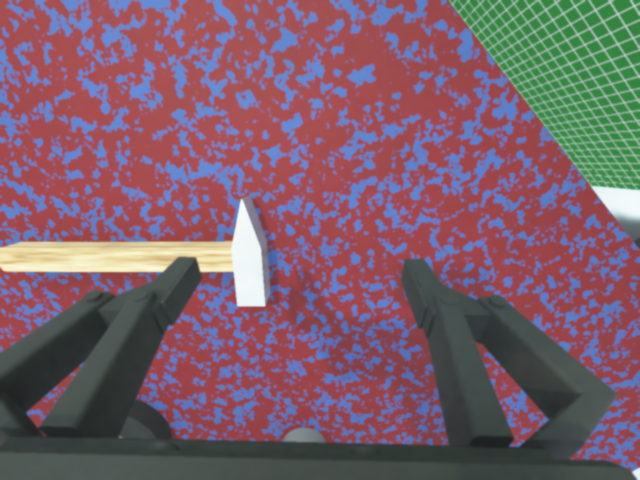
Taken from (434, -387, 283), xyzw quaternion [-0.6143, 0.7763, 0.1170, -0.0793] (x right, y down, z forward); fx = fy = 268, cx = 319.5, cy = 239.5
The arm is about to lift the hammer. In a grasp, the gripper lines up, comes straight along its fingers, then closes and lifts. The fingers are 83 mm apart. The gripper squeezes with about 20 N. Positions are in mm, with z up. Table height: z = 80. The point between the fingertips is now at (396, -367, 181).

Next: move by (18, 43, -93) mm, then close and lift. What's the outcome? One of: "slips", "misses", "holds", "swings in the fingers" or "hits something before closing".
holds

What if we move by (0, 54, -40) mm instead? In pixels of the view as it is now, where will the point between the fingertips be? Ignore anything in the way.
(215, 261)

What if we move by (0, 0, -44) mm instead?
(307, 239)
